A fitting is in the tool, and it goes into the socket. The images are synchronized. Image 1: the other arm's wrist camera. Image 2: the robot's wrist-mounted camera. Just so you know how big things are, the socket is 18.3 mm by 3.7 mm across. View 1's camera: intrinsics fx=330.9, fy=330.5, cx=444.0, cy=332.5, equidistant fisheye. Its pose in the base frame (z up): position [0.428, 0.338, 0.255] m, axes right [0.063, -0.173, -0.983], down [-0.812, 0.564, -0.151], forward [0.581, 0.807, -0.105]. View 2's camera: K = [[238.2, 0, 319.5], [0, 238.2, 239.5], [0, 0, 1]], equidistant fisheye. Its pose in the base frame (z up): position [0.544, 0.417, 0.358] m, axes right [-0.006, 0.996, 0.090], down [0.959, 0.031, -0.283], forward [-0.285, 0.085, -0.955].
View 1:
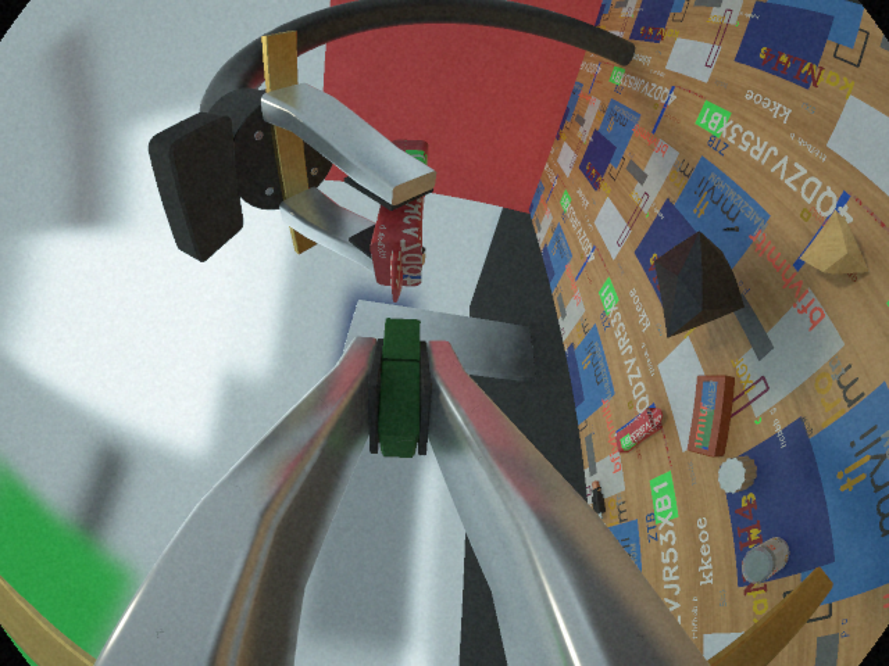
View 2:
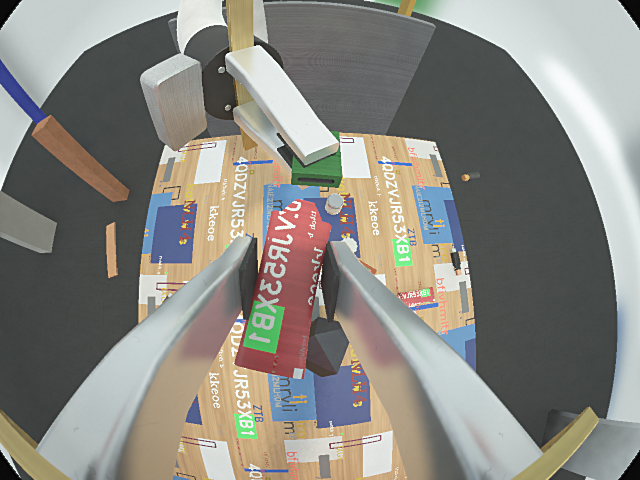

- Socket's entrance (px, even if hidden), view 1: [401, 342]
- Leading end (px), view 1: [394, 295]
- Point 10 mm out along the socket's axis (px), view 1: [403, 316]
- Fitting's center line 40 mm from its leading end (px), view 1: [403, 208]
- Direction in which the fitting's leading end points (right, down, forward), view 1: [0.00, 0.91, -0.42]
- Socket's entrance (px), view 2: [316, 180]
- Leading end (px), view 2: [305, 201]
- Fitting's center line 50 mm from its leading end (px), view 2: [279, 315]
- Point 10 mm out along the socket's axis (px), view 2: [316, 197]
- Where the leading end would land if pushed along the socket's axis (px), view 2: [306, 175]
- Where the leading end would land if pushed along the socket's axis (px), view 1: [391, 332]
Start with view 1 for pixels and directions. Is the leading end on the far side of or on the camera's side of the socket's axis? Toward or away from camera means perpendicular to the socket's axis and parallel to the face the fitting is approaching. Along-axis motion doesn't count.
Camera's side
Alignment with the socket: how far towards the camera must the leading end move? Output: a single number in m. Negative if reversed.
-0.005
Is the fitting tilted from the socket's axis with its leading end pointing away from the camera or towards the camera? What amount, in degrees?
Away, 10°
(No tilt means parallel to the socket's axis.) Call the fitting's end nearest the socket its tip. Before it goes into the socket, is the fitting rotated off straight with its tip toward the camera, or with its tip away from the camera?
It's rotated with its tip away from the camera.
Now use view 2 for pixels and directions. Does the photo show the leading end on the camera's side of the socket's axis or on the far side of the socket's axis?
Camera's side
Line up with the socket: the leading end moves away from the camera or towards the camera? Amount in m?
Away, 0.004 m
